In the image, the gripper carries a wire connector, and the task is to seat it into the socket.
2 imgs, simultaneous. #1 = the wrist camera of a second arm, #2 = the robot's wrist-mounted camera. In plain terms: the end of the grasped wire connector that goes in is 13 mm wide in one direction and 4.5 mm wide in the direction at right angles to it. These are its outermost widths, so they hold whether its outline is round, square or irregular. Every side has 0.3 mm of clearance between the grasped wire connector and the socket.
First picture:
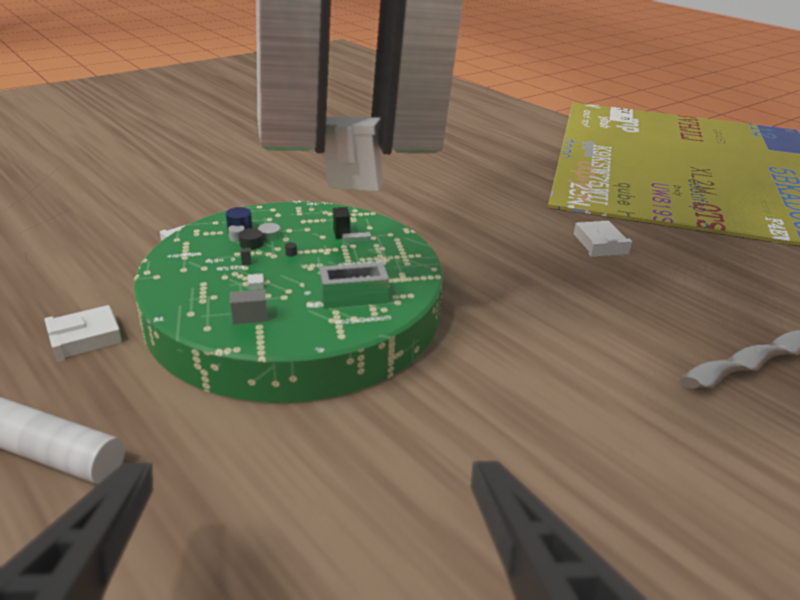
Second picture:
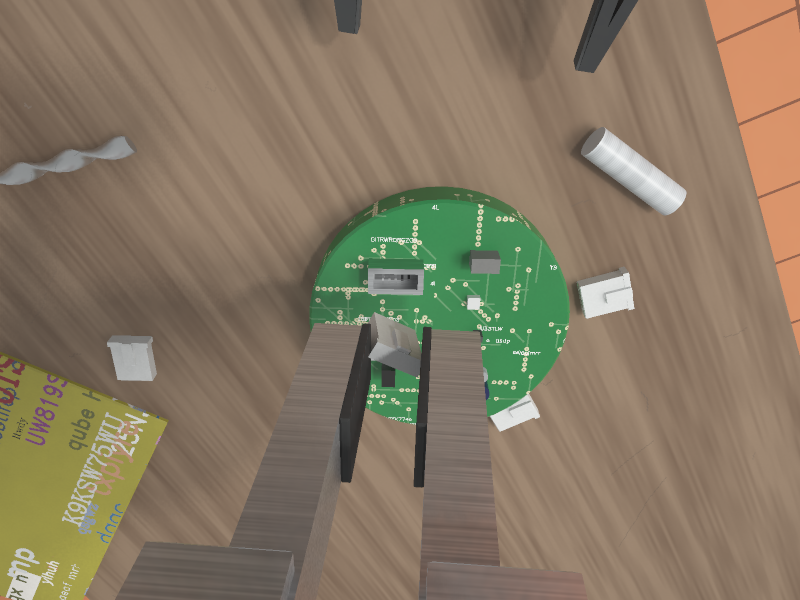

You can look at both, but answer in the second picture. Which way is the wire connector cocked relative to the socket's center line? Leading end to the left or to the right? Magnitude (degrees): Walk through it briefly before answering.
Leading end at [390, 327]
10 mm back along its center line: [394, 346]
If it were straight, that would be at [390, 346]
The difference has a component of 4.7 px to the right
At about 3.8 px/mm, that's 4.7 / 3.8 = 1.2 mm
Its back end leans asin(1.2 / 10) = 7° that way, so its leading end points to the left
Answer: Left, 7°

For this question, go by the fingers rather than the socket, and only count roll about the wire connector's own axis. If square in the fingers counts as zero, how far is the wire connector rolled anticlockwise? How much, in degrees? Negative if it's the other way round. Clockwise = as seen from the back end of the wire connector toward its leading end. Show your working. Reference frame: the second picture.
Across its leading end, its midline runs from [370, 318] to [410, 335]
Square in the fingers, that would run from [367, 327] to [414, 326]
So it's rolled about 29° clockwise
Answer: -29

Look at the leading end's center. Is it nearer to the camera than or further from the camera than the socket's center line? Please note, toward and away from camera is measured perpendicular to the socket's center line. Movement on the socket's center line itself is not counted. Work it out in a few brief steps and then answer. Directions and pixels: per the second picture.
The second picture: leading end at [390, 327], socket at [395, 281]
The first picture: leading end at [356, 186], socket at [353, 272]
Let g be the gap along the axis, d the offset away from the second picture's camera, and s the offset to the right in the second picture
s ≈ -1.0 mm
In the second picture it looks 12.6 mm out along the axis: 0.44 g + 0.9 d + 0.01 s = 12.6
In the first picture it looks 21.4 mm out along the axis: 0.86 g + 0.51 d - 0.07 s = 21.4
Solving: g = 23.2 mm, d = 2.7 mm
Answer: Further

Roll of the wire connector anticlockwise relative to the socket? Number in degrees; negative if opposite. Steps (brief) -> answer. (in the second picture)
Across its leading end, its midline runs from [370, 318] to [410, 335]
Matched to the socket, that would run from [367, 327] to [414, 326]
So it's rolled about 29° clockwise
Answer: -29

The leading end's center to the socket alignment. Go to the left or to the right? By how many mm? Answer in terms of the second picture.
Right, 1.0 mm

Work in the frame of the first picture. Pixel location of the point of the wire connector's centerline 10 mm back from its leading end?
[351, 148]

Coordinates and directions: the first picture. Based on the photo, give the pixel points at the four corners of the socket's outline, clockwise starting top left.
[326, 269], [377, 266], [380, 276], [329, 280]

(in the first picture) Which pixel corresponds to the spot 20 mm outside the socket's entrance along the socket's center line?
[353, 203]

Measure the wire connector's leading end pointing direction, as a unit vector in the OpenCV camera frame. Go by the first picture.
[0.08, 0.82, 0.57]

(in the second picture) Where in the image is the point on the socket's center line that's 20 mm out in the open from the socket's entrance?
[394, 313]

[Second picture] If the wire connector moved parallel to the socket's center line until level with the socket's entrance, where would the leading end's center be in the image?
[392, 288]

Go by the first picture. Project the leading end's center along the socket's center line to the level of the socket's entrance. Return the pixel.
[355, 267]

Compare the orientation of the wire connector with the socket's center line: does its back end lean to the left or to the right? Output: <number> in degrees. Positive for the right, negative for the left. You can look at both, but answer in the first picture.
-7
